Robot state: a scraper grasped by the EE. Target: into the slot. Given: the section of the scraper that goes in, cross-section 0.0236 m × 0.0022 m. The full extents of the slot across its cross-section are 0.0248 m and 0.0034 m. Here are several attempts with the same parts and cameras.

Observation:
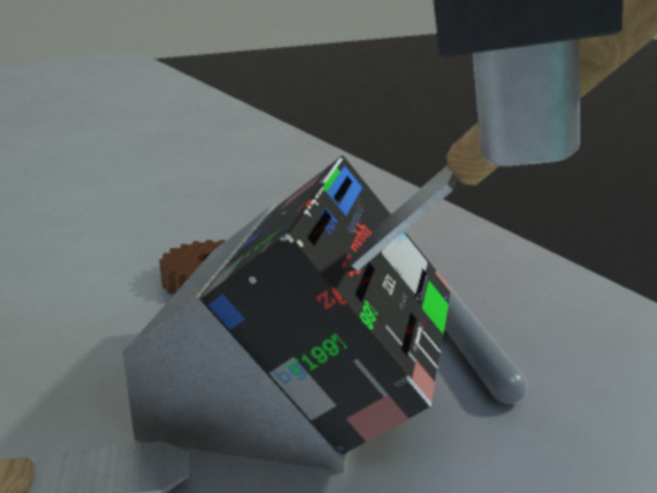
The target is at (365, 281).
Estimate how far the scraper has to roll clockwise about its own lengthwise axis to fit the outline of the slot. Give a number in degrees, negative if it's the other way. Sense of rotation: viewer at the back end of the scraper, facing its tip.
0

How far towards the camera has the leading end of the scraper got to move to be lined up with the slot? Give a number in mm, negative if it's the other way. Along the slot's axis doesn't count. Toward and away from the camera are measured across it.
-4.3

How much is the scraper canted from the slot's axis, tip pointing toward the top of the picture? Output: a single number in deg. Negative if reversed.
-5

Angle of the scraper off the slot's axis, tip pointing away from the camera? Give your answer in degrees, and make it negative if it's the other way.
11
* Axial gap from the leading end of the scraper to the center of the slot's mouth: 1.1 mm

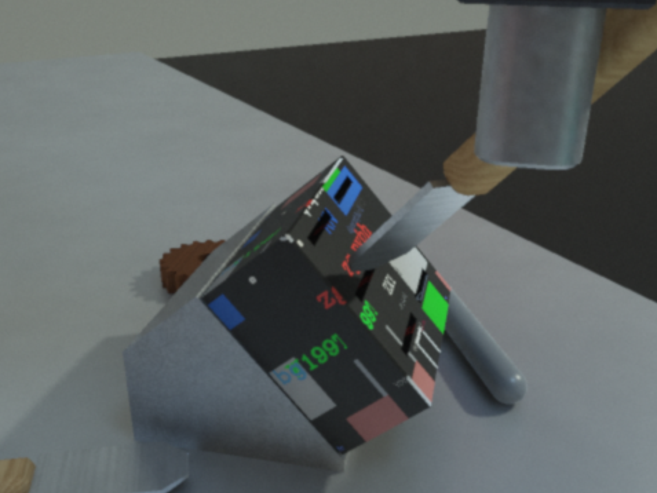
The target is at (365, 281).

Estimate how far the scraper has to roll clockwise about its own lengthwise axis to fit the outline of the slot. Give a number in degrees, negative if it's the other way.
-31

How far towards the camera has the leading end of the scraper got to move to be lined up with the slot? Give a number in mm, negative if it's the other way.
-4.0

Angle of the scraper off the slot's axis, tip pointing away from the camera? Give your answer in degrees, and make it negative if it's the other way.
21
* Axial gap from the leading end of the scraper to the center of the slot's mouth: 3.5 mm

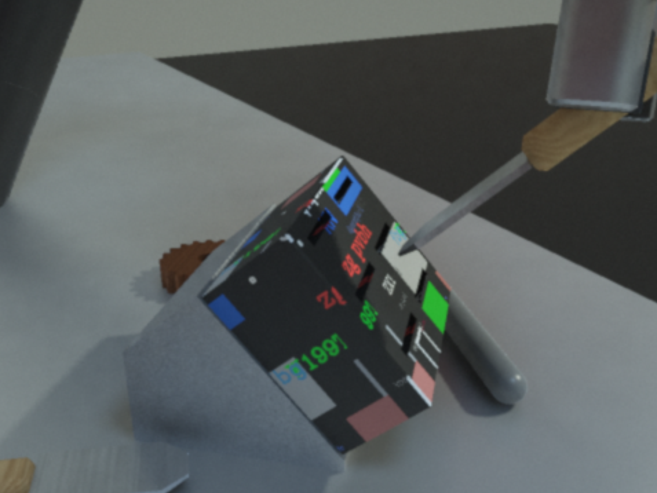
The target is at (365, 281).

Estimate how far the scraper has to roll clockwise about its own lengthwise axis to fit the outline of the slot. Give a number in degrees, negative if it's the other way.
-6

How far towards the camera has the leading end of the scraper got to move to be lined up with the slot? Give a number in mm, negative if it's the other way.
4.5

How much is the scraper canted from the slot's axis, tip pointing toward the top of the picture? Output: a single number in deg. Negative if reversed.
-2

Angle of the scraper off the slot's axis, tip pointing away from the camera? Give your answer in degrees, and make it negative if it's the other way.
-3
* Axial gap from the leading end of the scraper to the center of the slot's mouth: 13.6 mm

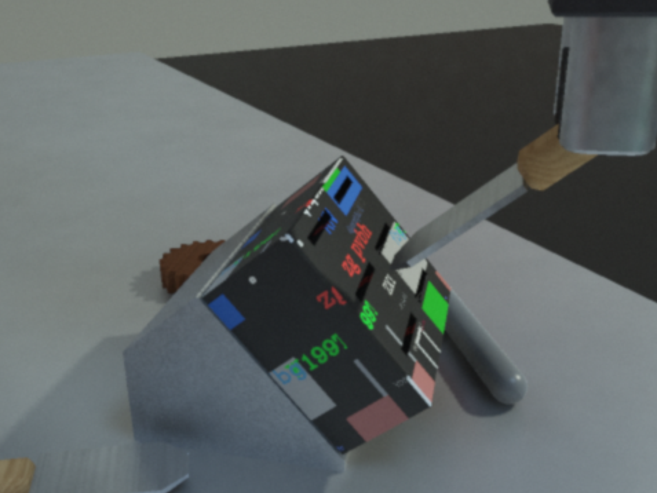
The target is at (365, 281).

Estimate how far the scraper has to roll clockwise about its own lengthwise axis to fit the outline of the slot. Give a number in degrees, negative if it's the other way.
0

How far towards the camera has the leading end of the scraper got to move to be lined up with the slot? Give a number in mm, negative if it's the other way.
0.0

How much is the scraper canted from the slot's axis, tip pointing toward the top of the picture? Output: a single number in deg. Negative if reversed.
0

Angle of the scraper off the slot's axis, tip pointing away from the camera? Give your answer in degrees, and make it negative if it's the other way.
0
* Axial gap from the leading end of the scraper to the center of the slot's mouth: 10.9 mm

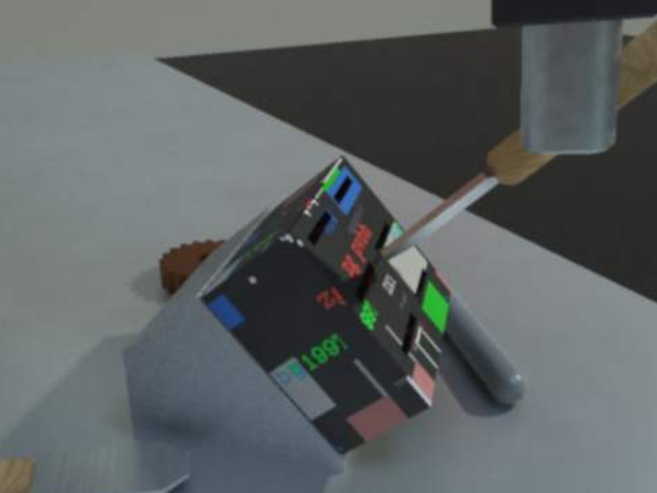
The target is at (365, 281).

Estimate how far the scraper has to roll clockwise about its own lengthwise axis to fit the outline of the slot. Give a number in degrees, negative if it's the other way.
-20

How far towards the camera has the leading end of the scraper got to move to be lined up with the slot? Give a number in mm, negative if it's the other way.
5.7

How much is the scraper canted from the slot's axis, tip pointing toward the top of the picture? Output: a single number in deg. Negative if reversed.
-3

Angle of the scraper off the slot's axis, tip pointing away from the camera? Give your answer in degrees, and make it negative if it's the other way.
5
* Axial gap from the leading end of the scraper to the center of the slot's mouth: 5.3 mm

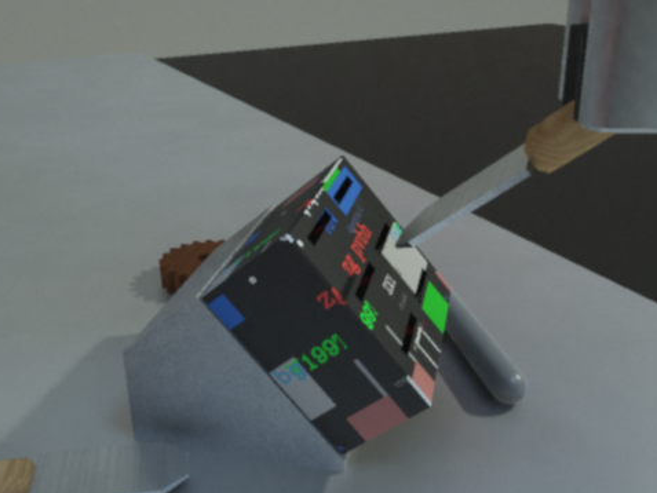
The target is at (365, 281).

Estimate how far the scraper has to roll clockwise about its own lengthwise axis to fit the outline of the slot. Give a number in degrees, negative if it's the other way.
0

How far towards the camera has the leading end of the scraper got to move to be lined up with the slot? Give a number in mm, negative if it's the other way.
-1.4

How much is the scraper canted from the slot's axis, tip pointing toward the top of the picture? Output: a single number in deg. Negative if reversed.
2

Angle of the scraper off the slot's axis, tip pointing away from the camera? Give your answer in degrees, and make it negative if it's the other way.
8
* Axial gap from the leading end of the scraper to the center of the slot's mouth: 17.4 mm
